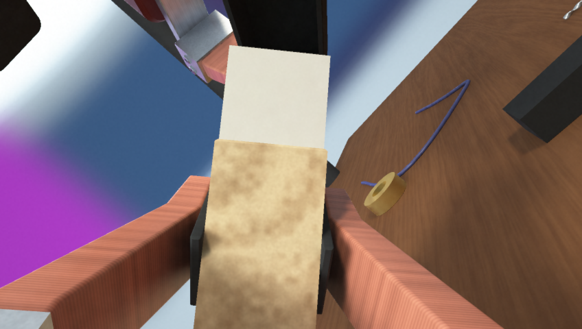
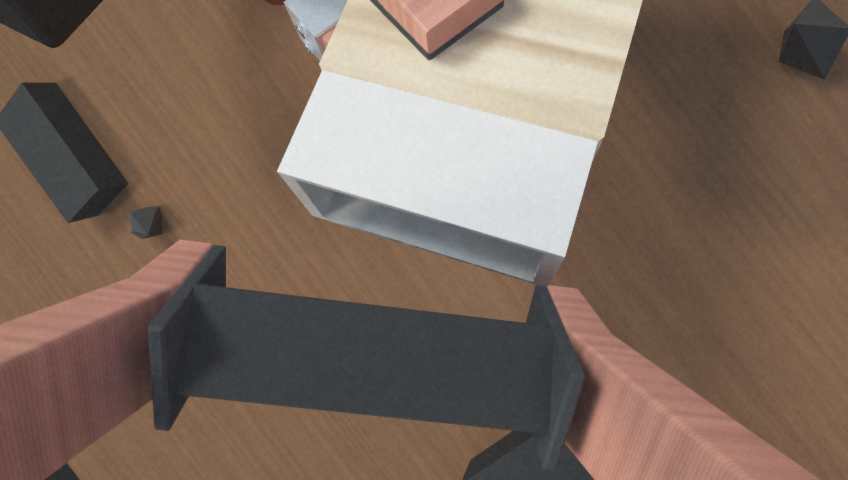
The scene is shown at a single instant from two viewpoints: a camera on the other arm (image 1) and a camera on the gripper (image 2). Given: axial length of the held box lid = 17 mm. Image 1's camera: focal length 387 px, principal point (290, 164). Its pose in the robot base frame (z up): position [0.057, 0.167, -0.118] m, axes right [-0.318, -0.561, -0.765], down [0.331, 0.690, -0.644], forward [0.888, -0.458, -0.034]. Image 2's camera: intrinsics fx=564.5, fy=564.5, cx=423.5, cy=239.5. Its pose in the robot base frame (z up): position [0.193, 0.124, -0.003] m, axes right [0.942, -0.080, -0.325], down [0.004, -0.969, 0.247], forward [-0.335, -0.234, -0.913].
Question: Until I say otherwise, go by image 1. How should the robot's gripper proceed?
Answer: Tilt the held box lid's back end 13 degrees to the near side, pivoting on its leading end. Turn it 11 degrees counterclockwise, as seen from its back end. Move the held box lid 1.6 mm right and 2.1 mm to the far side. Then push it straight on.
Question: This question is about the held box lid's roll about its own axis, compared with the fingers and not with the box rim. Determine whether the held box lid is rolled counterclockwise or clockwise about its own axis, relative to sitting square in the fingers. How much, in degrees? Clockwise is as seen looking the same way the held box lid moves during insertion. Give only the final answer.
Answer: 0 degrees
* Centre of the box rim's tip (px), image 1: (276, 89)
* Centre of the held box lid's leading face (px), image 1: (276, 29)
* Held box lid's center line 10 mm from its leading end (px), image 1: (280, 4)
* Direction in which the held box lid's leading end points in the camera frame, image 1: [-0.09, 0.92, -0.37]
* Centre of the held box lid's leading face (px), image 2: (377, 315)
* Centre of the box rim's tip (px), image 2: (420, 233)
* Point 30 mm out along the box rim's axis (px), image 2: (366, 383)
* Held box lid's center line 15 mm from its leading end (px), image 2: (366, 399)
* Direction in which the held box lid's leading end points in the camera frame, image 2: [0.10, -0.96, 0.26]
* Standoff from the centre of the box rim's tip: 18.0 mm
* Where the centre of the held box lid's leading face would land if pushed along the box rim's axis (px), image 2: (409, 227)
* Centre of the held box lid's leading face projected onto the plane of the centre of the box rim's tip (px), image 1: (271, 86)
